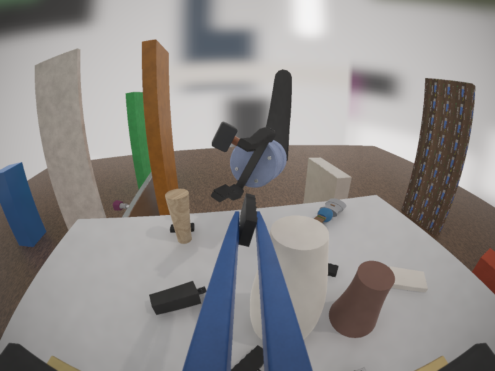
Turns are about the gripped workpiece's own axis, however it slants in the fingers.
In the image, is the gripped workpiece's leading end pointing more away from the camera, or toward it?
Away
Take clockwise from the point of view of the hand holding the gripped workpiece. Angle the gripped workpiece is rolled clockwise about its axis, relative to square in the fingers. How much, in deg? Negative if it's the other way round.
15.0
